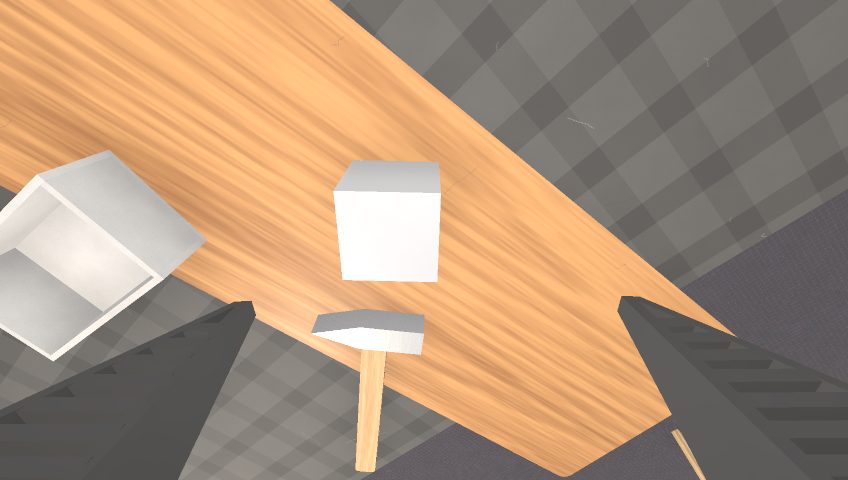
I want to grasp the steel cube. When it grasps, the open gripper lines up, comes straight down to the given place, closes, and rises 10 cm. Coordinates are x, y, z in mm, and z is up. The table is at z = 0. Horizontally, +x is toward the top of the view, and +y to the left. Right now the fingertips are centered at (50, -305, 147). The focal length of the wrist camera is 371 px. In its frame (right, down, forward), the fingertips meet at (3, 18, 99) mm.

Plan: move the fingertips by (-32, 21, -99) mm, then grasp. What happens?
It's held firmly, and lifts cleanly.

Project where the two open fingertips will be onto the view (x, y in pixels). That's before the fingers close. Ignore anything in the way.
(304, 238) and (483, 235)
